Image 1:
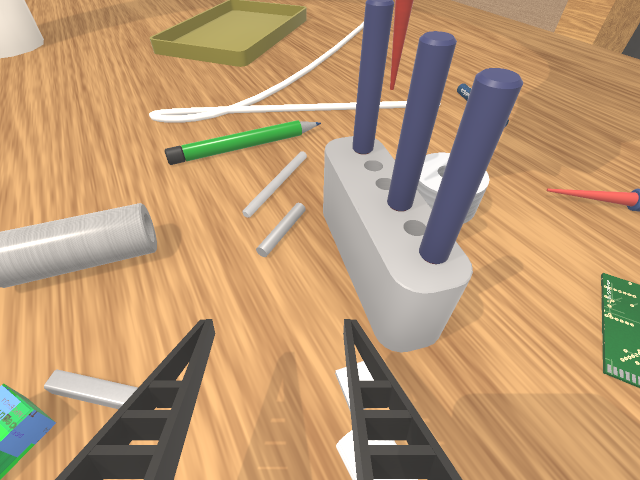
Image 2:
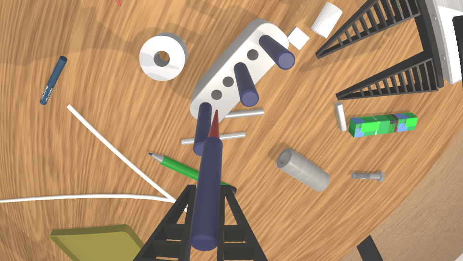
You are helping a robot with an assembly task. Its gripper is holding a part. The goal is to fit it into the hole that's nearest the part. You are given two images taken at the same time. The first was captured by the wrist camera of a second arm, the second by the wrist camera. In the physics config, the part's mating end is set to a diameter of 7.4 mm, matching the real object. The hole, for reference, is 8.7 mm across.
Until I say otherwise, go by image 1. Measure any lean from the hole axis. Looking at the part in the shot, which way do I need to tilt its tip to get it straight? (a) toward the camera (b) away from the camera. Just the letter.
b
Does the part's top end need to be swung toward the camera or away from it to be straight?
The top end needs to be swung toward the camera.
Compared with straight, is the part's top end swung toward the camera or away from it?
The top end is swung away from the camera.
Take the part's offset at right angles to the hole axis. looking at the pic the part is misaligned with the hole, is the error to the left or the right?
to the right
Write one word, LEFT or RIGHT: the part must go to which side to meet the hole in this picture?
LEFT
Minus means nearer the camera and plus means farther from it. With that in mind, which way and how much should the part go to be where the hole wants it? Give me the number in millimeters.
+1 mm
